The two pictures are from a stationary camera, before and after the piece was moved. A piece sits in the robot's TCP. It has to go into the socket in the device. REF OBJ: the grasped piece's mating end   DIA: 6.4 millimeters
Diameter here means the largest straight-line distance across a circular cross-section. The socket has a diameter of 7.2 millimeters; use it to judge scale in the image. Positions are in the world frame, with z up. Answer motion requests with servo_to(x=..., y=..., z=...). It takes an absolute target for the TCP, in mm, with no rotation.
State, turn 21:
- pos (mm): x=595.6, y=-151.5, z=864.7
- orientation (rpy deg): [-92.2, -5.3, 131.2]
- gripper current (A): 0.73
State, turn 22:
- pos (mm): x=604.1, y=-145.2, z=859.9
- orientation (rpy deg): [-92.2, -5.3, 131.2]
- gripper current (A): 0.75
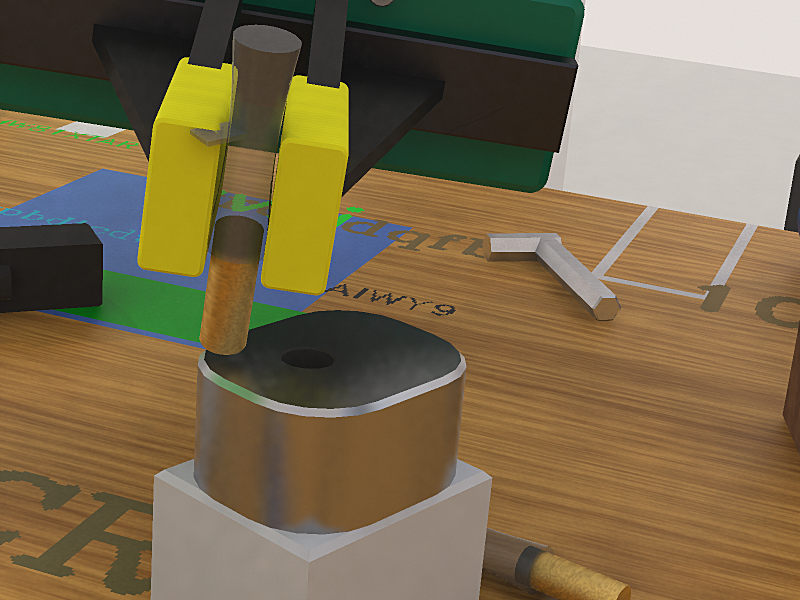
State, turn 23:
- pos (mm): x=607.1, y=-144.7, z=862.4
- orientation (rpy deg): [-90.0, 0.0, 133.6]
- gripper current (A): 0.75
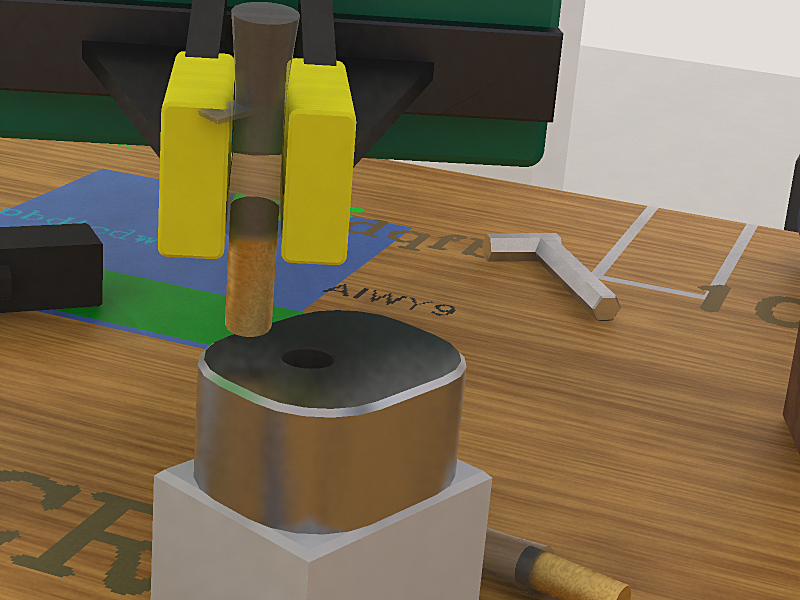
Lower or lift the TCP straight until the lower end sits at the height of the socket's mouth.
servo_to(x=607.1, y=-144.7, z=858.2)
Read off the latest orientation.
[-90.0, 0.0, 133.6]
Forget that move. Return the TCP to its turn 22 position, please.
servo_to(x=604.1, y=-145.2, z=859.9)
